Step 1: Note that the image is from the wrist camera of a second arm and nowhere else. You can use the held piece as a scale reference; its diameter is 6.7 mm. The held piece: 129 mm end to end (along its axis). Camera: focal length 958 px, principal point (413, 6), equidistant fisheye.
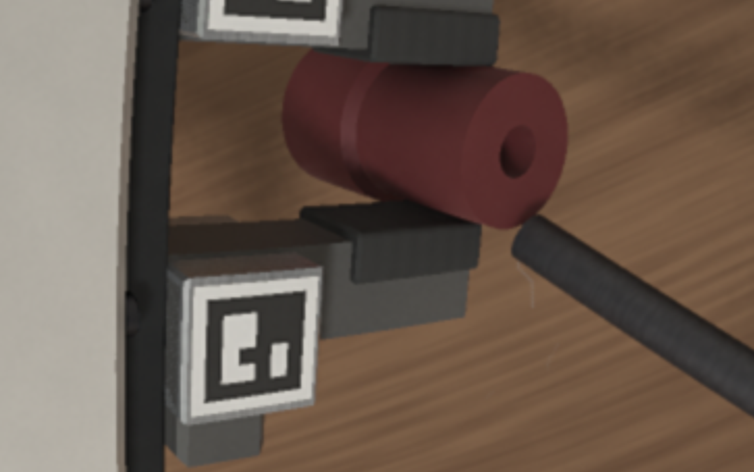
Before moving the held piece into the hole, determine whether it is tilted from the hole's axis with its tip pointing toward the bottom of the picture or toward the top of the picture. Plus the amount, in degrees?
Up, 15.1 deg

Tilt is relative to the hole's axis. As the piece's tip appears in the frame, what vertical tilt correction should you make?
Tip tilted down

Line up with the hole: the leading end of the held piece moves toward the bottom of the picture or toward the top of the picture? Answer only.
Up

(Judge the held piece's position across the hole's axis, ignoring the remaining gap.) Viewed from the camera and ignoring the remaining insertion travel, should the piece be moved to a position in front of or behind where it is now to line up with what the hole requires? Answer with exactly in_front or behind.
in_front

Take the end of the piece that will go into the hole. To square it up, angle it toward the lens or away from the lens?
Away from the lens

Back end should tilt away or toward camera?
toward
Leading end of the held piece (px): (528, 236)
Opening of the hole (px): (518, 151)
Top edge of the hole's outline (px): (525, 125)
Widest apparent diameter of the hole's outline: 54 px
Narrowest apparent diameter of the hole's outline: 35 px
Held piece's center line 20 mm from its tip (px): (649, 316)
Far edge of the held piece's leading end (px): (540, 237)
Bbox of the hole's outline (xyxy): [499, 125, 535, 178]
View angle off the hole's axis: 50.2 deg
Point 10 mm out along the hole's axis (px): (579, 166)
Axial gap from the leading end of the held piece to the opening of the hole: 1 mm
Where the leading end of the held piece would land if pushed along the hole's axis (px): (521, 234)
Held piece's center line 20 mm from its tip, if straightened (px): (654, 275)
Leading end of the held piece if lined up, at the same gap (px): (525, 153)
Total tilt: 18.0 deg
